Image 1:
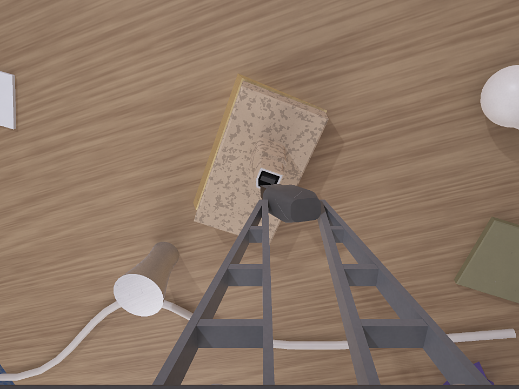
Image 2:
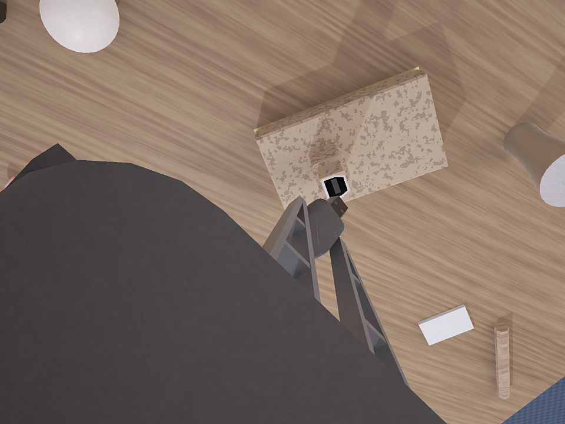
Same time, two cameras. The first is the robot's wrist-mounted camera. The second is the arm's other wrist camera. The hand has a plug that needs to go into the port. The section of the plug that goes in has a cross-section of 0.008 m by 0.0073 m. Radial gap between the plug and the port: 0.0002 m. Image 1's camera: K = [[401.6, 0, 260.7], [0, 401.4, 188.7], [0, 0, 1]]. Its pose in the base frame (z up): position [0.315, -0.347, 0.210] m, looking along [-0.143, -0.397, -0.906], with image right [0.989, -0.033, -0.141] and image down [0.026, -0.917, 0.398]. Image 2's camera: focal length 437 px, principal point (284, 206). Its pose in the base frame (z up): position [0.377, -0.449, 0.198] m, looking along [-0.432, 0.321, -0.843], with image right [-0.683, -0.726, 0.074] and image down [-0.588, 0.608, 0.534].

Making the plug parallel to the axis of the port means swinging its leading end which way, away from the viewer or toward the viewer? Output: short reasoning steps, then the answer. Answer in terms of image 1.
Leading end at (269, 193)
30 mm back along its center line: (300, 207)
If it were straight, that would be at (270, 235)
The difference has a component of 22.3 px toward the viewer
At about 2.61 px/mm, that's 22.3 / 2.61 = 8.5 mm
Its rear end leans asin(8.5 / 30) = 16° that way, so its leading end points away from the viewer
Answer: toward
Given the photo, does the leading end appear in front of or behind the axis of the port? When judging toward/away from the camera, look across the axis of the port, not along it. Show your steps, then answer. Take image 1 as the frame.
Image 1: leading end at (269, 193), port at (267, 180)
Image 2: leading end at (336, 206), port at (336, 187)
Let g be the gap along the axis, d the offset away from image 1's camera, and s the offset to the right in image 1
s ≈ 0.8 mm
In image 1 it looks 5.1 mm out along the axis: 0.43 g + 0.9 d = 5.1
In image 2 it looks 6.7 mm out along the axis: 0.4 g - 0.35 d - 0.85 s = 6.7
Solving: g = 16.5 mm, d = -2.2 mm
Answer: in front
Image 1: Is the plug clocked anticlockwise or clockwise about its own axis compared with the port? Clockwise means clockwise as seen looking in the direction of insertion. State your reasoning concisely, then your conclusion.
Across its leading end, its midline runs from (269, 184) to (270, 202)
Matched to the port, that would run from (272, 184) to (267, 202)
So it's rolled about 21° anticlockwise
Answer: anticlockwise
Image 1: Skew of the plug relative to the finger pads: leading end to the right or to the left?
left
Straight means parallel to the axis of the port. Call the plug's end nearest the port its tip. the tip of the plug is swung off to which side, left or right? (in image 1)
left
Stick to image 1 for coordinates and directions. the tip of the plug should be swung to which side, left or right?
right
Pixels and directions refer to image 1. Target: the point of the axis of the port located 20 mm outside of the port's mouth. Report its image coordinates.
(268, 202)
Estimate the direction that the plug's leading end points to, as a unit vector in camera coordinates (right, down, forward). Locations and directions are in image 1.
[-0.32, -0.14, 0.94]
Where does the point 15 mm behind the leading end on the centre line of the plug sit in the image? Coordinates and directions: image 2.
(322, 221)
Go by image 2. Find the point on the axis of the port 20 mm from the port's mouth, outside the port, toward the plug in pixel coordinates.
(343, 208)
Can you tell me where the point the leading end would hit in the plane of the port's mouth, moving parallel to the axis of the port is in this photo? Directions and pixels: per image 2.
(330, 189)
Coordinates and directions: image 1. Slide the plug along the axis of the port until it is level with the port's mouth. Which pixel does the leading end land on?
(269, 176)
